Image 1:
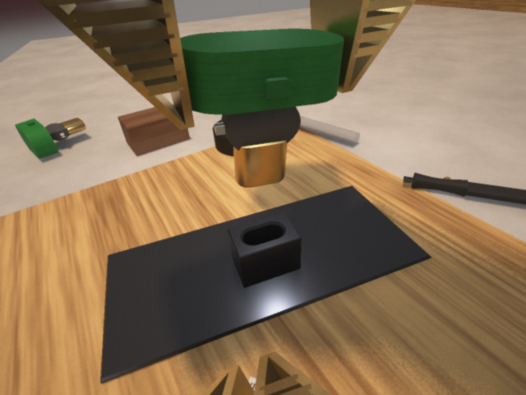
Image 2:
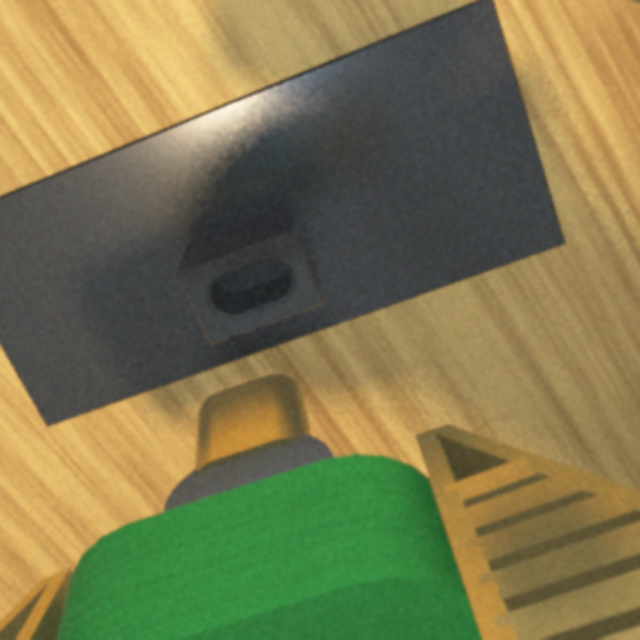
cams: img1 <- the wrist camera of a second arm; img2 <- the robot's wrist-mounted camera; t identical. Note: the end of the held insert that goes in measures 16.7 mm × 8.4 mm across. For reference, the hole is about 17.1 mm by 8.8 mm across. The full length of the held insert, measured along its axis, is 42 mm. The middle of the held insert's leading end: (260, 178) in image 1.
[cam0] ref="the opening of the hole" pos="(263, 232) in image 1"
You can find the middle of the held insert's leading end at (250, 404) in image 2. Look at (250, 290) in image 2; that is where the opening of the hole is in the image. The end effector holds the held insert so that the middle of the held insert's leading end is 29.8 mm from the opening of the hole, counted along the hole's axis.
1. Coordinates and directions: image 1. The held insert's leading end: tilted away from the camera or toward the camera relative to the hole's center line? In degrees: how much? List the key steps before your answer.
Leading end at (260, 178)
30 mm back along its center line: (261, 86)
If it were straight, that would be at (253, 85)
The difference has a component of 0.9 px toward the camera
At about 1.15 px/mm, that's 0.9 / 1.15 = 0.8 mm
Its tail end leans asin(0.8 / 30) = 2° that way, so its leading end points away from the camera
Final answer: Away, 2 degrees
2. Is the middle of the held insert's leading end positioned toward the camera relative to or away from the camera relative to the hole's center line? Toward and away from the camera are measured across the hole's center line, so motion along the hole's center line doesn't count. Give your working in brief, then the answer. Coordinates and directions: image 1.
Image 1: leading end at (260, 178), hole at (263, 232)
Image 2: leading end at (250, 404), hole at (250, 290)
Let g be the gap along the axis, d the offset away from image 1's camera, and s the offset to the right in image 1
s ≈ 0.4 mm
In image 1 it looks 17.8 mm out along the axis: 0.72 g + 0.69 d = 17.8
In image 2 it looks 17.4 mm out along the axis: 0.43 g - 0.9 d - 0.12 s = 17.4
Solving: g = 29.7 mm, d = -5.2 mm
Final answer: Toward
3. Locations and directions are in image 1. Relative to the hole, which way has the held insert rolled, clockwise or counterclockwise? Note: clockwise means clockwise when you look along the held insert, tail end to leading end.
Clockwise
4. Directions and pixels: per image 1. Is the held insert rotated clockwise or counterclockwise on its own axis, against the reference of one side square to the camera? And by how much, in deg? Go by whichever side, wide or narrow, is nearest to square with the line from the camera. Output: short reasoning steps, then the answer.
Across its leading end, its midline runs from (237, 182) to (282, 174)
Square to the camera, that would run from (236, 178) to (284, 178)
So it's rolled about 18° counterclockwise
Final answer: Counterclockwise, 18 degrees
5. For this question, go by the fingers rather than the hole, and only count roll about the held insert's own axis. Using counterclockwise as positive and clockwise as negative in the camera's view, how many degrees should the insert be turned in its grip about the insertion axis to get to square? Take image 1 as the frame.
+6°
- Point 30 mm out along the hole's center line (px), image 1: (258, 169)
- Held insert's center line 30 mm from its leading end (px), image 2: (262, 586)
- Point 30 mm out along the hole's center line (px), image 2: (245, 375)
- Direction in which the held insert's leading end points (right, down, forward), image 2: [-0.05, -0.27, 0.96]
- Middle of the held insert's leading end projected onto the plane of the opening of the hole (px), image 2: (254, 313)
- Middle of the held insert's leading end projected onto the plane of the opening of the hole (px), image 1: (264, 242)
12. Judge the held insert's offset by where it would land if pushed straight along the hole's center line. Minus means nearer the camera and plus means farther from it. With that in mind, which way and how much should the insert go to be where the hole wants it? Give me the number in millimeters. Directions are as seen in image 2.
-5.2 mm
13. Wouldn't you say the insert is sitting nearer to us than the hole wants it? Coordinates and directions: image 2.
No
